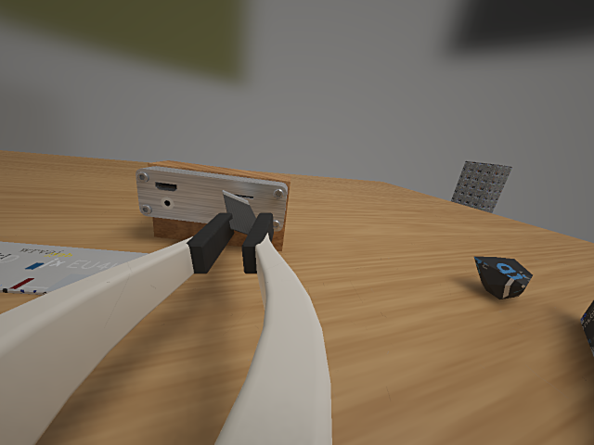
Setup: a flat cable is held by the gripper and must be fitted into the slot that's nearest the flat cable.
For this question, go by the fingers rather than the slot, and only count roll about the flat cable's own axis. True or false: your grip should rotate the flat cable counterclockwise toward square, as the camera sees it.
True
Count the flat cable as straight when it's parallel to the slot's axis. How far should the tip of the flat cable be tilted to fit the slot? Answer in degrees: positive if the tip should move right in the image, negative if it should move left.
+20°
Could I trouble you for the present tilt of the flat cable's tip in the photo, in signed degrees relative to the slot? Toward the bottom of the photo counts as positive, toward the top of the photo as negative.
-4°
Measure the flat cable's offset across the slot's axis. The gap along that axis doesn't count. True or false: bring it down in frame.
True
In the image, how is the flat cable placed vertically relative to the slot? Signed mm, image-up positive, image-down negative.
+2.2 mm
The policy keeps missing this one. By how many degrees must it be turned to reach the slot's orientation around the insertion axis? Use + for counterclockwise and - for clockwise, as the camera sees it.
22°
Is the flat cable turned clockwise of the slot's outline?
Yes.
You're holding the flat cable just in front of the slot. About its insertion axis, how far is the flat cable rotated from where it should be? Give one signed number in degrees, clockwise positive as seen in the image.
+22°
